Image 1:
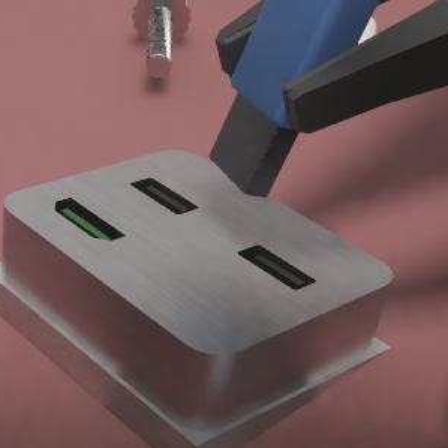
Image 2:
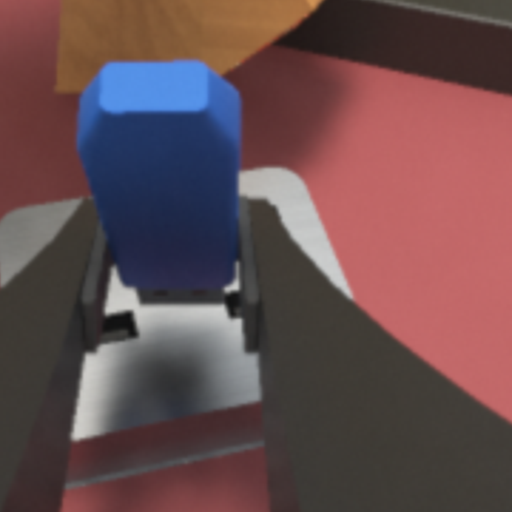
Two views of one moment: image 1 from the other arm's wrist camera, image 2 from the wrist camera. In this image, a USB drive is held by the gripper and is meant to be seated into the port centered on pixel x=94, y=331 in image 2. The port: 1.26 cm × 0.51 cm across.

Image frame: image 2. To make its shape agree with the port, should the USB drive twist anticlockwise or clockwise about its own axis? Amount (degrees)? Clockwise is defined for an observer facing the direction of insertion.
Anticlockwise, 14 degrees

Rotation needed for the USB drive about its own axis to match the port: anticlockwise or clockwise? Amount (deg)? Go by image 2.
Anticlockwise, 14 degrees

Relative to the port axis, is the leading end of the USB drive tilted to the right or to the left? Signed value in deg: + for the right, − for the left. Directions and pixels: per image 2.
4

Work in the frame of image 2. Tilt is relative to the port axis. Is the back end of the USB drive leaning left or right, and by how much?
Left, 4°

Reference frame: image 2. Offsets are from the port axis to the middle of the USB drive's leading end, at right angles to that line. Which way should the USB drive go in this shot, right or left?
It should go left.

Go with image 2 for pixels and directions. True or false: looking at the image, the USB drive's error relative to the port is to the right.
True

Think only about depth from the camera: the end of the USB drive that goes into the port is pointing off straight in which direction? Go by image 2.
Away from the camera
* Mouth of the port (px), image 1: (276, 266)
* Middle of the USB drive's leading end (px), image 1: (236, 177)
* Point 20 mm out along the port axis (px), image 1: (303, 146)
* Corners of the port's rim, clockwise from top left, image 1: (235, 252), (258, 244), (317, 281), (295, 290)
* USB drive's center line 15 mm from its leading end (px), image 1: (278, 89)
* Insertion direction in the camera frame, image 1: [-0.09, 0.79, 0.60]
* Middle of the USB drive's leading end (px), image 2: (182, 291)
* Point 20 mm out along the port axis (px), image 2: (85, 249)
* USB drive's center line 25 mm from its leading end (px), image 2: (172, 219)
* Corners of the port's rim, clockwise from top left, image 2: (49, 324), (133, 309), (140, 337), (54, 354)
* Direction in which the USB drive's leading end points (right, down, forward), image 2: [0.03, 0.42, 0.91]
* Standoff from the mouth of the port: 9.0 mm
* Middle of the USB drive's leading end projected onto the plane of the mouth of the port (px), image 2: (181, 325)
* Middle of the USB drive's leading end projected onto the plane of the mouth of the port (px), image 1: (227, 227)
